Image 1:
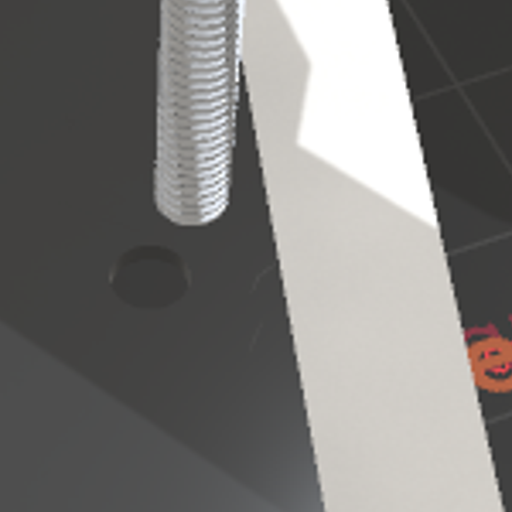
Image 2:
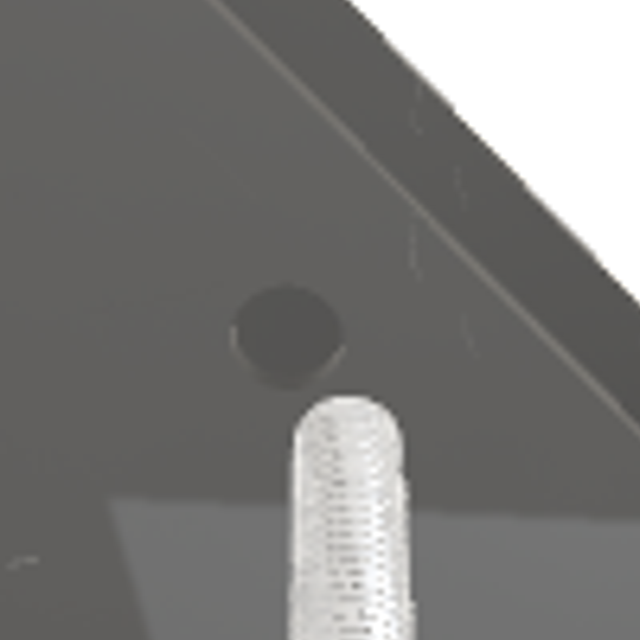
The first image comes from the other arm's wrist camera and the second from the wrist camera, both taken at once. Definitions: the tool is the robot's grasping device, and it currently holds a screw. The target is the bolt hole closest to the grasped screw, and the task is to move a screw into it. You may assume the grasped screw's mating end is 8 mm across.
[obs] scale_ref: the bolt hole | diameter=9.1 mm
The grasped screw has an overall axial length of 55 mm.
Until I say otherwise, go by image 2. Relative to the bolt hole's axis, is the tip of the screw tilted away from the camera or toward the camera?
Toward
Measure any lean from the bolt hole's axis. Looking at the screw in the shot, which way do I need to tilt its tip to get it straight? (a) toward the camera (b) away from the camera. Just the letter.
b
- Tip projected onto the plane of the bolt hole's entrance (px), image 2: (354, 338)
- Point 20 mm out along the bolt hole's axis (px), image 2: (271, 454)
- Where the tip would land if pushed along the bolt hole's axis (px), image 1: (188, 299)
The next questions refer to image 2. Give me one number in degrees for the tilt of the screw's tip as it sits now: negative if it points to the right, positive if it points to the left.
+2°
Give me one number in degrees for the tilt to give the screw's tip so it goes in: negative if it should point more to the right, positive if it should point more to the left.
-2°
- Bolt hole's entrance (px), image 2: (287, 338)
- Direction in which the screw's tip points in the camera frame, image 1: [0.02, 0.47, 0.88]
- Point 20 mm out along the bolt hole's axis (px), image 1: (150, 161)
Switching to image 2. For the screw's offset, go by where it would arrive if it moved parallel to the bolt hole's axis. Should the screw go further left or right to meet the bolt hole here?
left
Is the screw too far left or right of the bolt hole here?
right
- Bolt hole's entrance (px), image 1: (149, 277)
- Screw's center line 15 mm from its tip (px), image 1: (196, 108)
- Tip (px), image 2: (347, 442)
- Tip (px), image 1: (191, 197)
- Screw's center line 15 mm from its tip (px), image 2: (349, 552)
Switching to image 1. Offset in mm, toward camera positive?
3.1 mm
